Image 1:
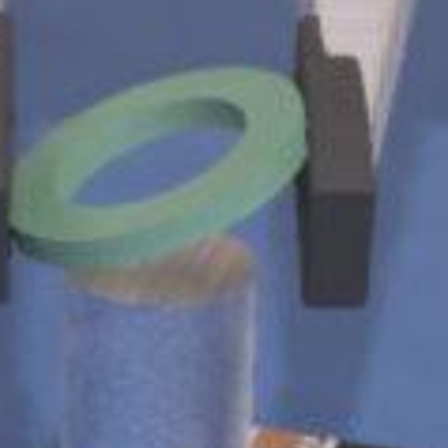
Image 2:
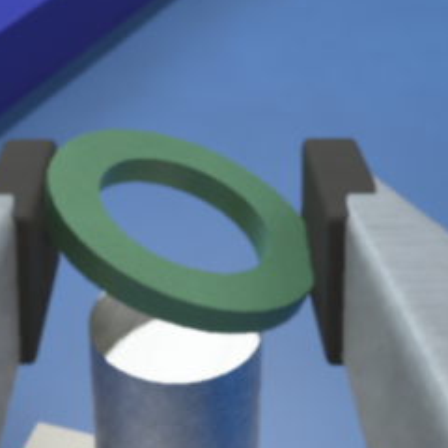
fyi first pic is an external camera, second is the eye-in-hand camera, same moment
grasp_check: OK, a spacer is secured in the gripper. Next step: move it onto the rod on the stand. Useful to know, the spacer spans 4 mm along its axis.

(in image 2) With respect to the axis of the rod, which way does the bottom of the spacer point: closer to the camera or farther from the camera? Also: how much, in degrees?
2° closer
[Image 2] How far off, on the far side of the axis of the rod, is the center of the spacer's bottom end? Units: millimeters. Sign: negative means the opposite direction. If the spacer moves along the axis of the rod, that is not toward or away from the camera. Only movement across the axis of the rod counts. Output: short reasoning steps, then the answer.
Image 2: bottom at (174, 237), rod at (175, 321)
Image 1: bottom at (161, 181), rod at (159, 262)
Let g be the gap along the axis, d the offset away from image 2's camera, and s the offset to the right in image 2
s ≈ 0.0 mm
In image 2 it looks 11.2 mm out along the axis: 0.76 g + 0.65 d = 11.2
In image 1 it looks 9.9 mm out along the axis: 0.9 g - 0.44 d - 0.01 s = 9.9
Solving: g = 12.4 mm, d = 2.8 mm
So: +2.8
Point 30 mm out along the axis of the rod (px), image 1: (163, 37)
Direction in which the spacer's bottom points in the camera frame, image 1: [0.33, 0.82, 0.47]
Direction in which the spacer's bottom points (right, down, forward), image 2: [-0.33, 0.84, 0.43]
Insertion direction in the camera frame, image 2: [0.03, 0.88, 0.48]
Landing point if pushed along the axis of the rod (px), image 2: (175, 308)
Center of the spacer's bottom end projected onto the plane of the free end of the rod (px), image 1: (160, 272)
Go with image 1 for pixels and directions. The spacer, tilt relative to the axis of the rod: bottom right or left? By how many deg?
21° right
